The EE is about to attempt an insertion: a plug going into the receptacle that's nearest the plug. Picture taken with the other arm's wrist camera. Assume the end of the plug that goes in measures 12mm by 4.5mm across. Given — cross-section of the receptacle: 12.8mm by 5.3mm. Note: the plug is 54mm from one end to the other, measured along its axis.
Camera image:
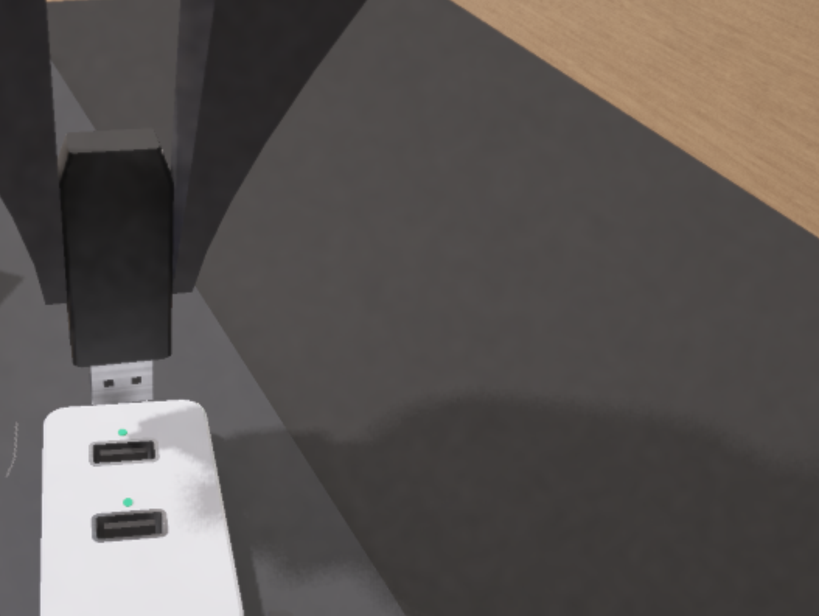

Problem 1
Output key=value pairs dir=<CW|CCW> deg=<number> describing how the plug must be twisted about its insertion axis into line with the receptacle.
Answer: dir=CW deg=4
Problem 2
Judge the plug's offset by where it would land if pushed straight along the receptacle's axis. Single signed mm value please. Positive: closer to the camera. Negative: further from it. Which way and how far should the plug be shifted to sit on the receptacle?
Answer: 1
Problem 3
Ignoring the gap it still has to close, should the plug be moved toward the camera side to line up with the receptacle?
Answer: Yes
